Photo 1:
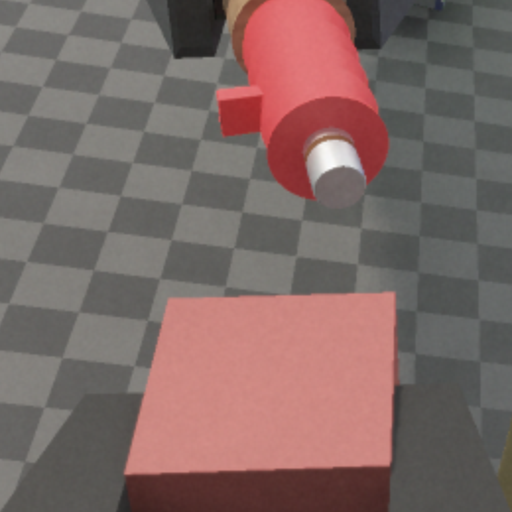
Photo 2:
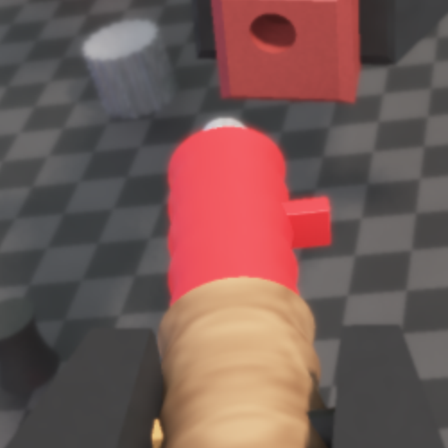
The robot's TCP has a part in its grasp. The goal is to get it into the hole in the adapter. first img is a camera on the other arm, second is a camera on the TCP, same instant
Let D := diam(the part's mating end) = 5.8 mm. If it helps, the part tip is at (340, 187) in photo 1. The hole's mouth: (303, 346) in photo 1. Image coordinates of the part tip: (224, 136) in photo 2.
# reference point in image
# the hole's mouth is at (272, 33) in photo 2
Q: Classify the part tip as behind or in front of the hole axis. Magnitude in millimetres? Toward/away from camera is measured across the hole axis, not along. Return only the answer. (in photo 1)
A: in front, 1 mm

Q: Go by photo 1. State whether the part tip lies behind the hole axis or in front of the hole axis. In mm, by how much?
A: in front, 1 mm

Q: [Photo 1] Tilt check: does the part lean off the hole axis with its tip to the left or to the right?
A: right

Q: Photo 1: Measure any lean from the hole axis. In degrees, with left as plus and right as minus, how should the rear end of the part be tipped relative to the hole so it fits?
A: -13°

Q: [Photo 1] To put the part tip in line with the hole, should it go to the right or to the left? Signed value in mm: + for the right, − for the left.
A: -2

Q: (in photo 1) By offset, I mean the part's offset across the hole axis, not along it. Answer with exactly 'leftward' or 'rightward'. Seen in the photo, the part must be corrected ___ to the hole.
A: leftward

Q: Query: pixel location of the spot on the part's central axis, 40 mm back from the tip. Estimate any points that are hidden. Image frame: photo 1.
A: (288, 18)

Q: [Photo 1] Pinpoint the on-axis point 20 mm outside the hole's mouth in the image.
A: (317, 220)

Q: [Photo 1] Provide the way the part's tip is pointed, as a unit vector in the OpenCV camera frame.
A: [0.27, 0.52, -0.81]

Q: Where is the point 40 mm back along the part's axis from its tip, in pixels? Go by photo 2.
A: (239, 375)

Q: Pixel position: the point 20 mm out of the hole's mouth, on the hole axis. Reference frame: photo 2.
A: (248, 116)

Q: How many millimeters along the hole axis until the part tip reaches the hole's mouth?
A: 25 mm

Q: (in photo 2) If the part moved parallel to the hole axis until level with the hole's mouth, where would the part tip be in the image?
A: (257, 28)

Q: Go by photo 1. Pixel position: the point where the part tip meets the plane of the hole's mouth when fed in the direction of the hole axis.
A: (325, 340)
